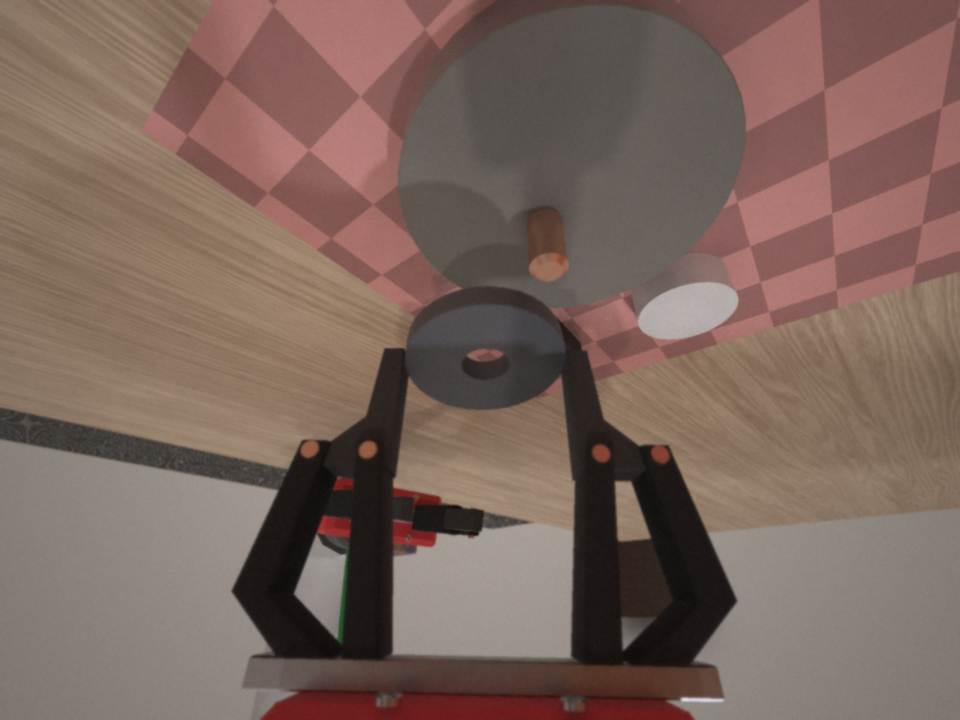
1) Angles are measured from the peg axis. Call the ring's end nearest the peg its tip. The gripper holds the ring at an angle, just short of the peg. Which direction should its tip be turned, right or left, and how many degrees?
Right, 4 degrees
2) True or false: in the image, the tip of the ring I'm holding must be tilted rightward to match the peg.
True
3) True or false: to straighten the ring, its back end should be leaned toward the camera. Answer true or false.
false
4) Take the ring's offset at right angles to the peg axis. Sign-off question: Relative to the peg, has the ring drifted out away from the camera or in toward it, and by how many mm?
Out away from the camera, 3.3 mm
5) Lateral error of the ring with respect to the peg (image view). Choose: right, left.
Left
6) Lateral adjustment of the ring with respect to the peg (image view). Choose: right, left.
Right
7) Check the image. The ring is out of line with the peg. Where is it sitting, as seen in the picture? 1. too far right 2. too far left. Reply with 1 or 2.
2
